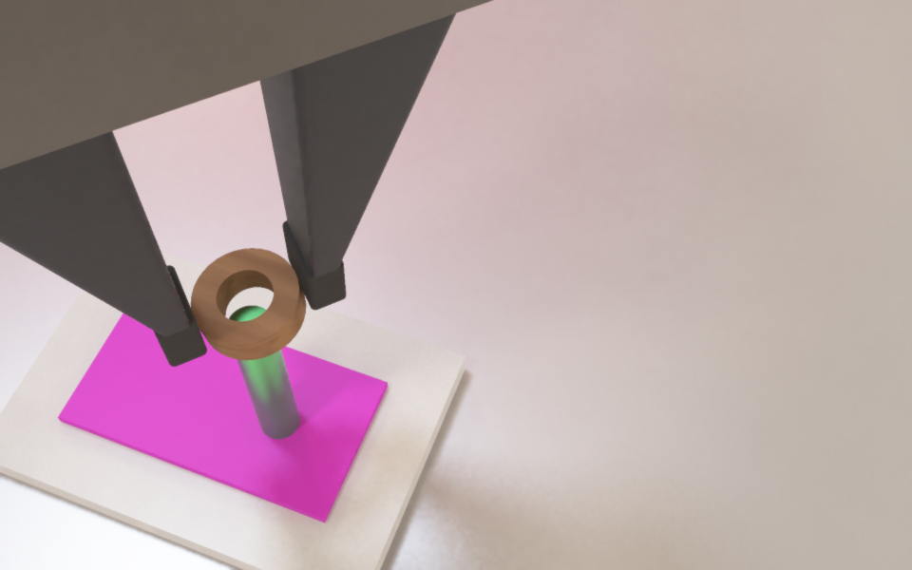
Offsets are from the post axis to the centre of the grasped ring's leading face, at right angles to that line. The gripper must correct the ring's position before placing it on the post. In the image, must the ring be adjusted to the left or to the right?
To the left

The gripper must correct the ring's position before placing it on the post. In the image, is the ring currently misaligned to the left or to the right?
To the right

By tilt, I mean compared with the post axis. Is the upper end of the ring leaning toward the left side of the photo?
Yes

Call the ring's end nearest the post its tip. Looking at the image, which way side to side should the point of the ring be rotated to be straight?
Left

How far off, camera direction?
1.3 mm too far from the camera.
